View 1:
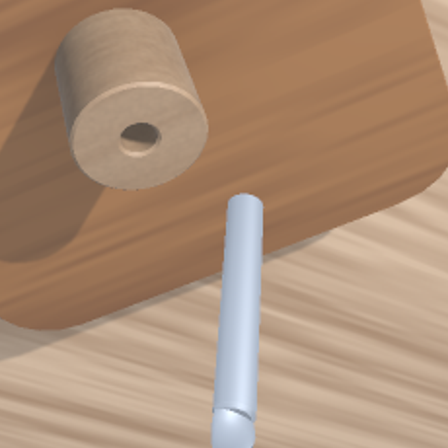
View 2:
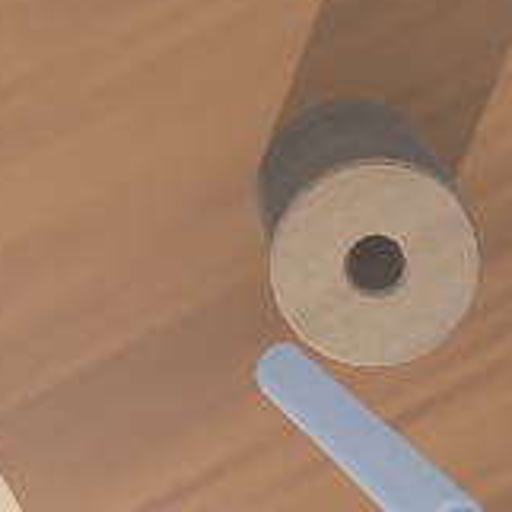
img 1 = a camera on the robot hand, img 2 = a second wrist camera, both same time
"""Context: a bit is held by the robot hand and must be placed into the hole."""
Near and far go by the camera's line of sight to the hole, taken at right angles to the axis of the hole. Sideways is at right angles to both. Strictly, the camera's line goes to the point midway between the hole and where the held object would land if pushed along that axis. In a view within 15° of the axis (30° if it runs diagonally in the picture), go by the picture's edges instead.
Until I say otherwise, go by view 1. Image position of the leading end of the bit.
(245, 203)

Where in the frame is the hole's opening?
(139, 139)

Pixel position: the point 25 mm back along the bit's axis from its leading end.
(234, 418)

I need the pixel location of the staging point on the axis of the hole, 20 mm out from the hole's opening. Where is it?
(176, 269)

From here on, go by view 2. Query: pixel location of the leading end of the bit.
(279, 368)

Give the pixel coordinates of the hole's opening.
(377, 264)

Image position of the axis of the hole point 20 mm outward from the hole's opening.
(424, 386)

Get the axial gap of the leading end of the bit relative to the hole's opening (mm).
12.9 mm

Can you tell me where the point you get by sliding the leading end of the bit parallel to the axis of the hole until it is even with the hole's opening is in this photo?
(264, 290)

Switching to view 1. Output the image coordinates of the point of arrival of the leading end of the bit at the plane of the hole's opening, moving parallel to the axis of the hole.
(214, 126)

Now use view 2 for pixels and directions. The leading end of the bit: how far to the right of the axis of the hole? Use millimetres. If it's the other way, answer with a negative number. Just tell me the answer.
-8.9

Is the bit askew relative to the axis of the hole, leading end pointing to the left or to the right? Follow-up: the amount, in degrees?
Left, 18°
